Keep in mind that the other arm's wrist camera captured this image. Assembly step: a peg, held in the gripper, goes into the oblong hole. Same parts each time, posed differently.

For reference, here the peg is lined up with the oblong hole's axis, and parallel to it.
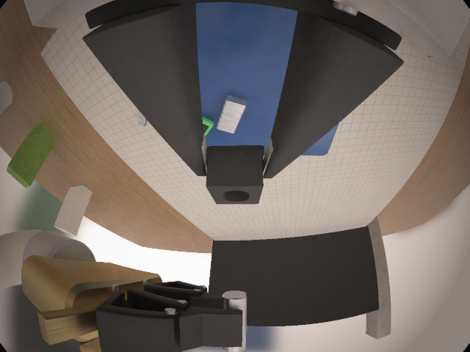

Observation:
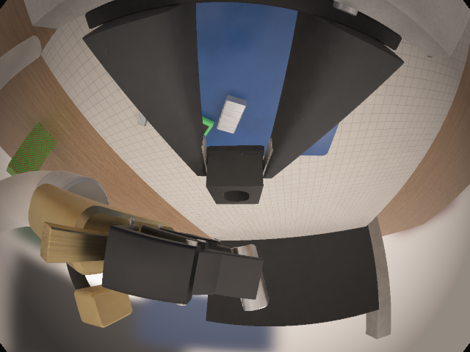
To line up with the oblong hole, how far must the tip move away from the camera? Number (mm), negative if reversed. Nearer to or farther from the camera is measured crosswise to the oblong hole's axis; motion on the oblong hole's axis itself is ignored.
0.2

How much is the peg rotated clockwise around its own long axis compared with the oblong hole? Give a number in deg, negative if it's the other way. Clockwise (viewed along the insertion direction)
-16

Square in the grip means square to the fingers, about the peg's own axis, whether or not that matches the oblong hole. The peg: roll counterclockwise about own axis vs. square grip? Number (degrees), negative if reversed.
14

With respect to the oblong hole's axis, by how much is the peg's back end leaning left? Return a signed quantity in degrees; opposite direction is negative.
-13

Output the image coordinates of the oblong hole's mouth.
(236, 196)

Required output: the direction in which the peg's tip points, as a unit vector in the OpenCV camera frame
[-0.22, -0.84, 0.50]

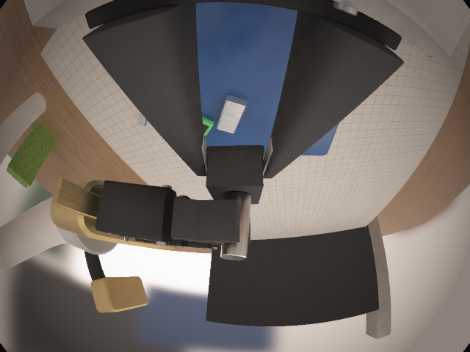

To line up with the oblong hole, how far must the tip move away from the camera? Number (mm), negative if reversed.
1.0

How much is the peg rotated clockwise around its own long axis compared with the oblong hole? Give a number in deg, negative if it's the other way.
10

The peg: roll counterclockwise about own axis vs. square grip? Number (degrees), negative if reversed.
-22

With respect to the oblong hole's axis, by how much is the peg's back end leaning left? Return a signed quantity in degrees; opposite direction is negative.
5

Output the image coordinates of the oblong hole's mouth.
(236, 196)

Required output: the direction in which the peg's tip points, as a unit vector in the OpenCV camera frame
[0.10, -0.82, 0.56]

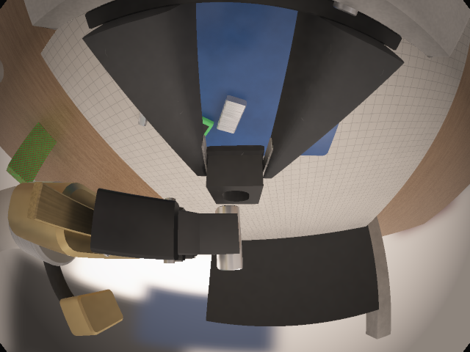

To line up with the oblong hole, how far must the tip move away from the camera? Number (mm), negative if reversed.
-0.2

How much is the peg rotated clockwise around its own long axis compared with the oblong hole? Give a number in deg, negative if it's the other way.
16

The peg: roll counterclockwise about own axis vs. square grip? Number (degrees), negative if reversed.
-9

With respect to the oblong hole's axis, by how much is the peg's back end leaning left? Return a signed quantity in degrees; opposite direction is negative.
-4

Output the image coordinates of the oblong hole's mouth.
(236, 196)

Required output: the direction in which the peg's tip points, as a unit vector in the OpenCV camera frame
[-0.05, -0.91, 0.40]

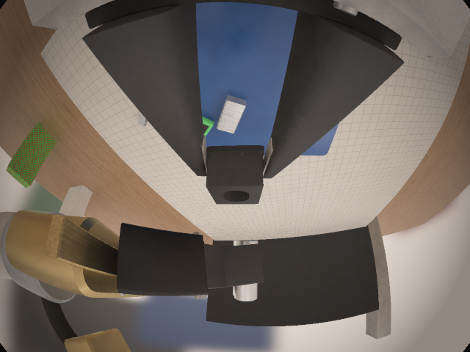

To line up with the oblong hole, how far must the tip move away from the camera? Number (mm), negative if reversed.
-3.8

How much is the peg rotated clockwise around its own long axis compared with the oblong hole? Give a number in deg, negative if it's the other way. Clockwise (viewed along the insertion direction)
11

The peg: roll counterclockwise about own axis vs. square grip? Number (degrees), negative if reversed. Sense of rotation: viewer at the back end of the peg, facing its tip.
-1

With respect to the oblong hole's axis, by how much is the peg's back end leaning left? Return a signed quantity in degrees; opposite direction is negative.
0

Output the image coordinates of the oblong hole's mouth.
(236, 196)

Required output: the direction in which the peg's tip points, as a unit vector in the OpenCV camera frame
[0.01, -0.94, 0.34]

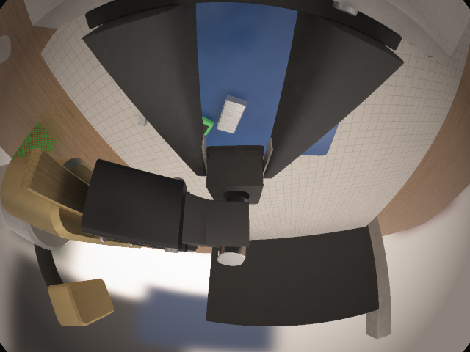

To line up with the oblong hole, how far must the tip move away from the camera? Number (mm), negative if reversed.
-1.1

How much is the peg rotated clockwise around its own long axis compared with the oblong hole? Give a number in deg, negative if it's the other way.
10

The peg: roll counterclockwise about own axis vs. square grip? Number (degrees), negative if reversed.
1

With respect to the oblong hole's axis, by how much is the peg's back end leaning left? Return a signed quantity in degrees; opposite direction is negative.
4

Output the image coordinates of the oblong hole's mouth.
(236, 196)

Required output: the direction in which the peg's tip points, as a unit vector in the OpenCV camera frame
[0.07, -0.69, 0.72]
